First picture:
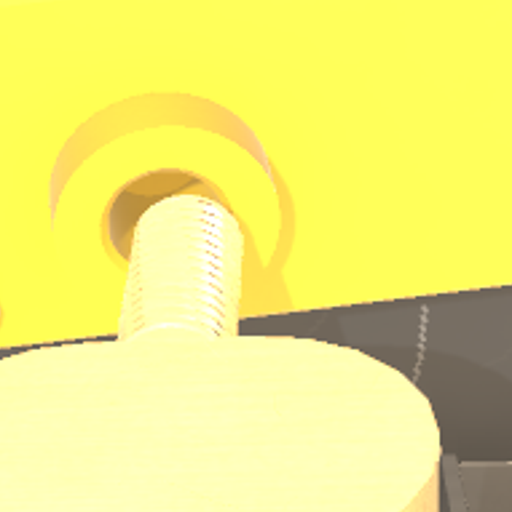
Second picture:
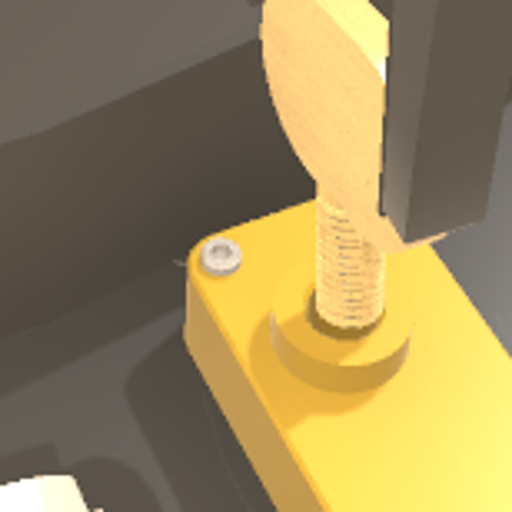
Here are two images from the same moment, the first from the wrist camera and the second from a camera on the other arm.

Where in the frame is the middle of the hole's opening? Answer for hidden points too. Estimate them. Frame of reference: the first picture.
(166,226)

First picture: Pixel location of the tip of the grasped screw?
(188,240)

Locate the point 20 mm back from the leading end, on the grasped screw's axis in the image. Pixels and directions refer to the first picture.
(174,364)

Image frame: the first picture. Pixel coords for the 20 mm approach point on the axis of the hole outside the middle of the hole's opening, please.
(189,348)

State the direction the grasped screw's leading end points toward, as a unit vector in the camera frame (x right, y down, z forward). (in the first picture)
[0.10, -0.54, 0.84]

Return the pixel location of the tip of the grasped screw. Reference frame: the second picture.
(349,305)

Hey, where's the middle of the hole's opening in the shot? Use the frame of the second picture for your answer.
(343,306)

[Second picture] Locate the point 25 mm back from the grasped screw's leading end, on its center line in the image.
(353,169)

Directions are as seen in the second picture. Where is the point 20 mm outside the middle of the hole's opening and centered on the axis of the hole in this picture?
(355,216)

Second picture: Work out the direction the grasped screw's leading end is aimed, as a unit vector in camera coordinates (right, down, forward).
[0.04, 0.84, 0.55]

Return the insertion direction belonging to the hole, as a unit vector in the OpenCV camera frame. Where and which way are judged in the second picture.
[-0.01, 0.75, 0.67]

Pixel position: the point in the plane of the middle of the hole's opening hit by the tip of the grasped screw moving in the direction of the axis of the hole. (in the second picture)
(347,315)

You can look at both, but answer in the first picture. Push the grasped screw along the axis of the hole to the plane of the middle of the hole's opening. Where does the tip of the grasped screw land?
(185,226)

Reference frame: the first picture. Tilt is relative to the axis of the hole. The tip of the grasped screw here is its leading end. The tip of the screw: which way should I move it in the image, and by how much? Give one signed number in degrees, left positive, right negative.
9°

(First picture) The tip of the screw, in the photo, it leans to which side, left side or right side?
right

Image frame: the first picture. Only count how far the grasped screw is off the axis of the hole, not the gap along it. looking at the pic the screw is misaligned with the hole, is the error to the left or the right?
to the right

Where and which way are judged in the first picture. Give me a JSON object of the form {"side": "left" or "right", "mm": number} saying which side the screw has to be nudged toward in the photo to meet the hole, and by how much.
{"side": "left", "mm": 1.6}

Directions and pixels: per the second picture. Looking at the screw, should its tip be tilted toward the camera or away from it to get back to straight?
away

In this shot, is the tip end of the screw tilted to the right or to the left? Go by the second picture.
It's tilted to the right.

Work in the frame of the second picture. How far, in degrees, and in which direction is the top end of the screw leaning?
5° to the left
